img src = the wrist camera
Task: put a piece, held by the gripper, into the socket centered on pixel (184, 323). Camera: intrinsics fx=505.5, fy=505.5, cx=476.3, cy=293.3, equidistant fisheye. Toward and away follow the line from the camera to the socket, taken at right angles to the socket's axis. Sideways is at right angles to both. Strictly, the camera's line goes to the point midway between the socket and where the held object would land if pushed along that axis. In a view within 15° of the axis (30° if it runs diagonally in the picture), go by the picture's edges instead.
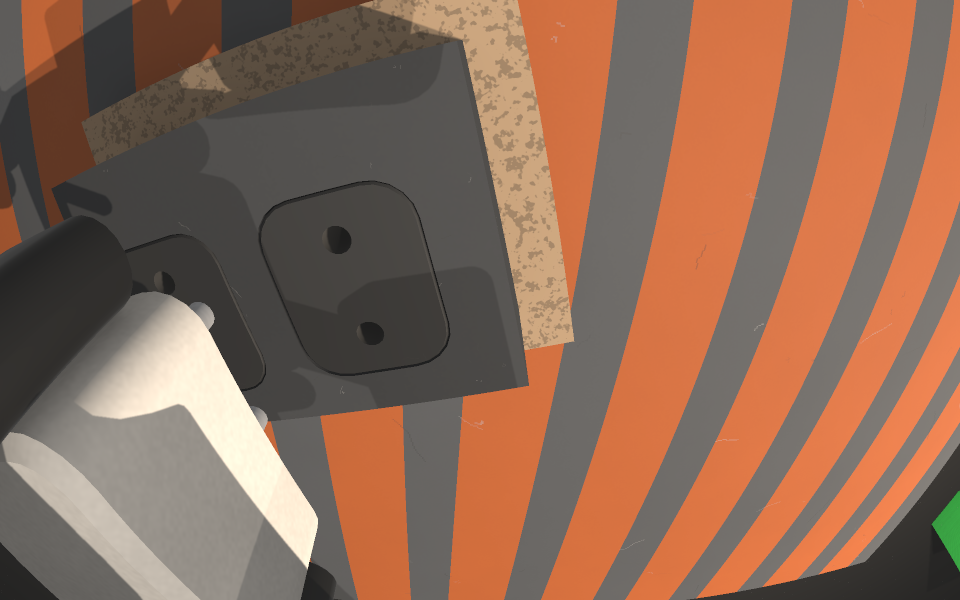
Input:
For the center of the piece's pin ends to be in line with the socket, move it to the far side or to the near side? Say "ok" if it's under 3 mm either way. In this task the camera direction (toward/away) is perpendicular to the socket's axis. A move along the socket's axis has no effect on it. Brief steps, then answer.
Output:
Leading end at [229, 366], socket at [184, 323]
Gap along the axis ≈ 20.4 mm
Pushed straight in, it lands at [272, 299]
Its miss has a component of 74.9 px to the near side
Scale that way ≈ 3.84 px/mm
Offset = 74.9 / 3.84 = 19.5 mm
Answer: far side
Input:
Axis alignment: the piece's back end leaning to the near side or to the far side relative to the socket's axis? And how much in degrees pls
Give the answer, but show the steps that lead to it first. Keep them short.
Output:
If it were straight, the piece would be seen about 46° from end-on
It's seen about 44° from end-on
Its back end leans 46 - 44 = 2° to the near side, so its leading end points to the far side
Answer: 2° to the near side
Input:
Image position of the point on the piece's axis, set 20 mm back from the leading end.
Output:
[174, 459]
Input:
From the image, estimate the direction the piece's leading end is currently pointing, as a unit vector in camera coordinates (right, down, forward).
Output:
[-0.02, -0.46, 0.89]
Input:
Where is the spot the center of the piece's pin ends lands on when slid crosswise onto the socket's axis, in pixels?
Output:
[134, 386]
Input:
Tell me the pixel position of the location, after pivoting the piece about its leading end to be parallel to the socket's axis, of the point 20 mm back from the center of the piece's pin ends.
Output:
[173, 462]
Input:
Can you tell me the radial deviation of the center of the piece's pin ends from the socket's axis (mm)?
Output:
22.4
